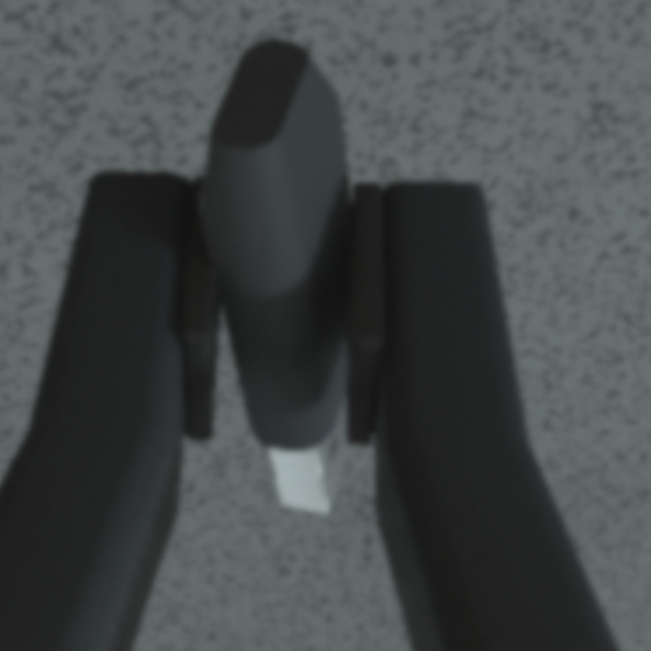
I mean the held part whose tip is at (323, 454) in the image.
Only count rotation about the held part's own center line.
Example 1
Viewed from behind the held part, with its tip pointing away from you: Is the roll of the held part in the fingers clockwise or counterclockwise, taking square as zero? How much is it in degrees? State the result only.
15° clockwise
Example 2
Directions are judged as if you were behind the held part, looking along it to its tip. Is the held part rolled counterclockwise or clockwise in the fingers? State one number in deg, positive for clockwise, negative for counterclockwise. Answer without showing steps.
15
